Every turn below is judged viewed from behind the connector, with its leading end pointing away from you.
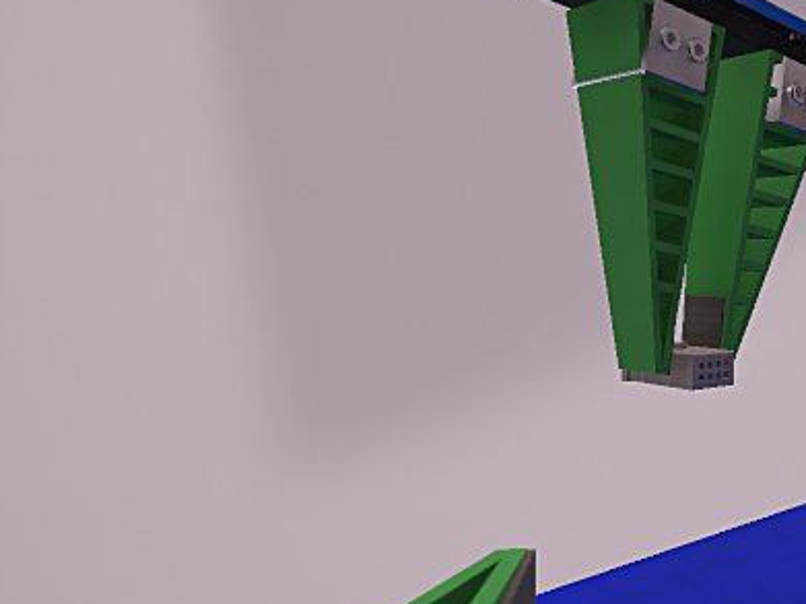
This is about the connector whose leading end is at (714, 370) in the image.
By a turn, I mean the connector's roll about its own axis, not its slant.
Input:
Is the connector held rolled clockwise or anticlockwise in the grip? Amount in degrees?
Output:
clockwise, 8 degrees
